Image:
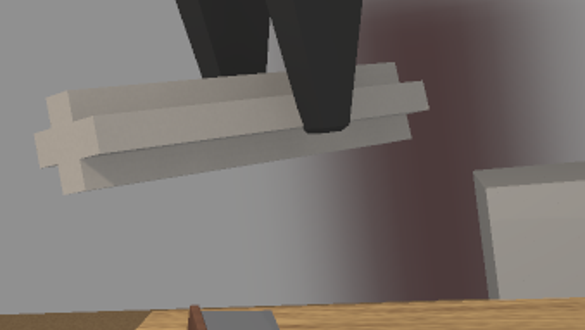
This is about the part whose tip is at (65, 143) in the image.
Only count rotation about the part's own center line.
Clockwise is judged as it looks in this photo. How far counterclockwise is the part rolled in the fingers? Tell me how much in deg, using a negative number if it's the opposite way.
7
